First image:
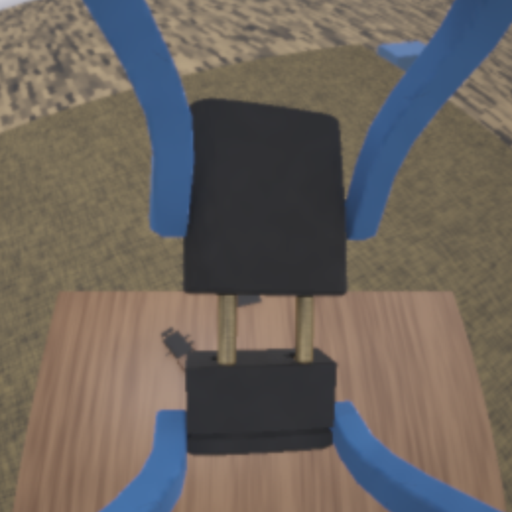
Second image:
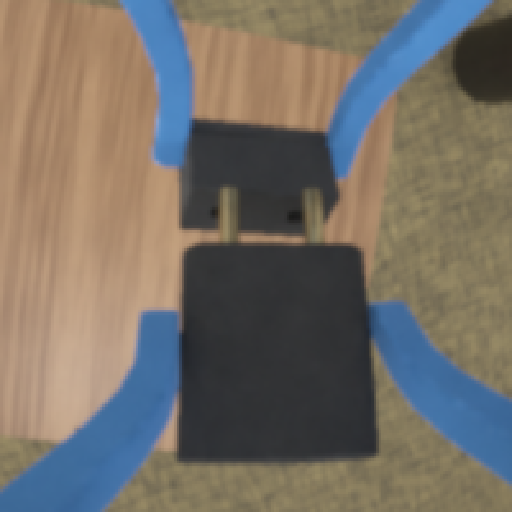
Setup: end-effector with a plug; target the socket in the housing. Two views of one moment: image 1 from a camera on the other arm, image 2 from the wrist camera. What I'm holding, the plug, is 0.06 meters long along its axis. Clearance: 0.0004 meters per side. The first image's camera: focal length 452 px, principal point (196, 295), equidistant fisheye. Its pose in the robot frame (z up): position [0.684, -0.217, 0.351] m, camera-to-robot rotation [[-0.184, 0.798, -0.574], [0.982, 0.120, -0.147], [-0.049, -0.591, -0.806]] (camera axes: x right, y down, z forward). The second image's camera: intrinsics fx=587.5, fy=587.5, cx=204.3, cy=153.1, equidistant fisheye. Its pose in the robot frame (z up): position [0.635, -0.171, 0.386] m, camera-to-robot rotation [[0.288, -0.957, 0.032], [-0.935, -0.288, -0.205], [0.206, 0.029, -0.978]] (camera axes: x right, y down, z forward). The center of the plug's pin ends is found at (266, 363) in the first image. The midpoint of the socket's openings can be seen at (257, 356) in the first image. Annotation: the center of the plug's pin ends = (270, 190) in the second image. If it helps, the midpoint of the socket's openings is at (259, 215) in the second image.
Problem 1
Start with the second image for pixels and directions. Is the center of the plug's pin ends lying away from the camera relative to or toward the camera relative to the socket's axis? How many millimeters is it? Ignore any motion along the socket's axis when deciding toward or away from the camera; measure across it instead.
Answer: toward, 10.6 mm
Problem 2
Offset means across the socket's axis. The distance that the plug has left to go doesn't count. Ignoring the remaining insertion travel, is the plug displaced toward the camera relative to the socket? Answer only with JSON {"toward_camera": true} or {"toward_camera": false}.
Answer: {"toward_camera": true}
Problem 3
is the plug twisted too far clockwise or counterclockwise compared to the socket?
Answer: counterclockwise
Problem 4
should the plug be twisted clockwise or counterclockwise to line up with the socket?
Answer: clockwise
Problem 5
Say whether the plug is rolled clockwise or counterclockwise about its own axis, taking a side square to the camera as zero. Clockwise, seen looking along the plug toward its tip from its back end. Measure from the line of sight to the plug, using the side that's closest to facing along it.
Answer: clockwise
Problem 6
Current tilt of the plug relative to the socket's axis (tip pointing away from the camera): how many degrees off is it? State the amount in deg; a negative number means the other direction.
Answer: -7
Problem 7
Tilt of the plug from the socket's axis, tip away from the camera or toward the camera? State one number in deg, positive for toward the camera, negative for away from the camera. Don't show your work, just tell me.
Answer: +7
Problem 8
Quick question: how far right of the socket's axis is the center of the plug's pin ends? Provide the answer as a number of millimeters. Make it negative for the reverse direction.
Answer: +3.3
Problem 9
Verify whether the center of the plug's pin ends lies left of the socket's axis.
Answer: no
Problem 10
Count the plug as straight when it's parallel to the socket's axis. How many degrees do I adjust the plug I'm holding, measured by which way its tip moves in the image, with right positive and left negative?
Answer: -4°
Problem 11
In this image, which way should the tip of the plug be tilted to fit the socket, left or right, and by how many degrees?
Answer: Left, 4 degrees
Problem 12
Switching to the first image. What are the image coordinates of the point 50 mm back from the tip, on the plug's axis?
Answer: (265, 154)
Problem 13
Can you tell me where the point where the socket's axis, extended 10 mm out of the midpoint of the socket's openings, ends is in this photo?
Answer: (257, 317)
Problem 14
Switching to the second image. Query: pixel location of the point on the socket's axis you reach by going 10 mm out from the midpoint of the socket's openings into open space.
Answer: (263, 250)
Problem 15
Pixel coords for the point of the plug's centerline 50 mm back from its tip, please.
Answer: (277, 411)
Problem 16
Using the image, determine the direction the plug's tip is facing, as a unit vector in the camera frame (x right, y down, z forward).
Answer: [0.02, -0.84, 0.55]
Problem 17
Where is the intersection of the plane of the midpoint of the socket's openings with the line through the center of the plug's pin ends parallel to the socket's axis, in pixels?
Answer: (269, 187)
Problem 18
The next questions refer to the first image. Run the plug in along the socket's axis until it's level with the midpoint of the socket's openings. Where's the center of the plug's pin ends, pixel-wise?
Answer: (266, 367)
